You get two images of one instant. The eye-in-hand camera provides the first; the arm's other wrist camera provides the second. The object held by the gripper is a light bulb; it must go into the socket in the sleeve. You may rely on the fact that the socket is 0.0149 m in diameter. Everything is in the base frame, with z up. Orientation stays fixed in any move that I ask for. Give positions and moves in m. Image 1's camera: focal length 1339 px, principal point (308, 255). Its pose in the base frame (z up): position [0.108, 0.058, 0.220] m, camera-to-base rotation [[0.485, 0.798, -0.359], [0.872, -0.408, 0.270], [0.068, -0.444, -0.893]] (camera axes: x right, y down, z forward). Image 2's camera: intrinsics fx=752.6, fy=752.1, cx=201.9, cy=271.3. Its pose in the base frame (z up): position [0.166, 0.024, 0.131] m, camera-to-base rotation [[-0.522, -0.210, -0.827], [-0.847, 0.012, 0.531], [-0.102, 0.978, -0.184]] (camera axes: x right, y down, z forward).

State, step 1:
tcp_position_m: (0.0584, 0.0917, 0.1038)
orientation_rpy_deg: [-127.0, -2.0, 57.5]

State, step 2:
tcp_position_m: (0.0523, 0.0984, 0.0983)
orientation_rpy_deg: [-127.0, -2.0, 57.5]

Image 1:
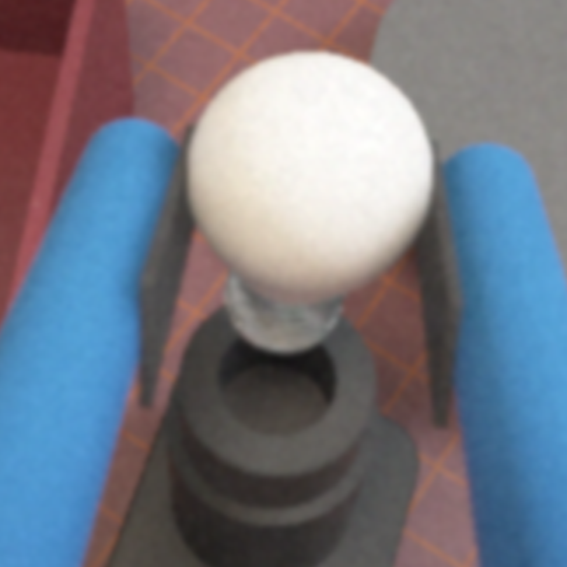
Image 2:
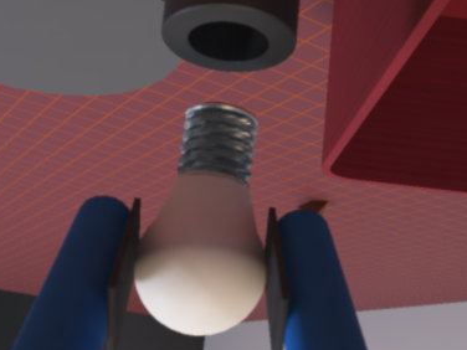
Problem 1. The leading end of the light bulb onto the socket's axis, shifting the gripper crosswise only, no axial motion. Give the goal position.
(0.0570, 0.0959, 0.0983)
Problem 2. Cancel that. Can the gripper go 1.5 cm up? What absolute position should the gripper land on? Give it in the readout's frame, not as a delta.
(0.0523, 0.0984, 0.1133)
